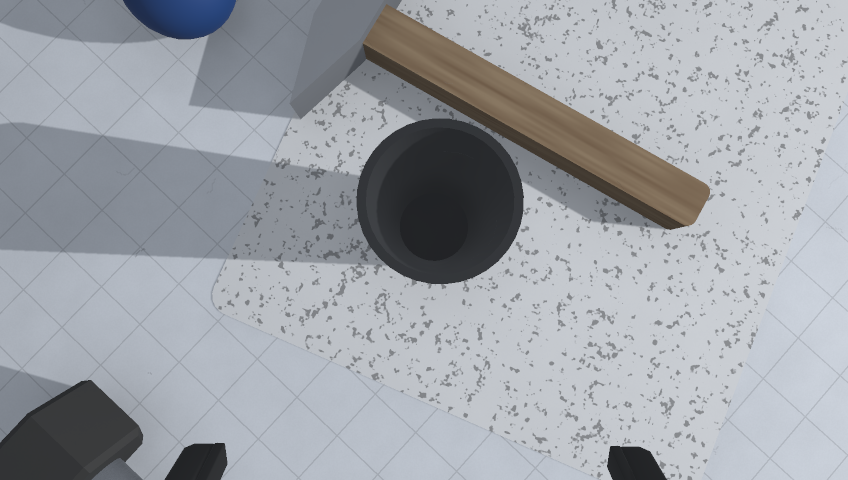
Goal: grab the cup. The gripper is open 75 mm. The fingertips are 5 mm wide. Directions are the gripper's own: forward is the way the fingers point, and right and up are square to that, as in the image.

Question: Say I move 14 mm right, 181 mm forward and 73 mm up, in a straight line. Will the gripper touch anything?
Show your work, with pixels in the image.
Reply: Path of the gripper's tip: (417, 453) to (453, 42)
Height above the table: 186 mm to 53 mm
Nothing is in the way.
Answer: No.

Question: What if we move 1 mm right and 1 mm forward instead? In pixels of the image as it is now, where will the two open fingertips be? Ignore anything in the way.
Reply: (235, 448) and (612, 451)

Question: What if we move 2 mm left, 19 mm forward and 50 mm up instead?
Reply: (218, 177) and (597, 182)
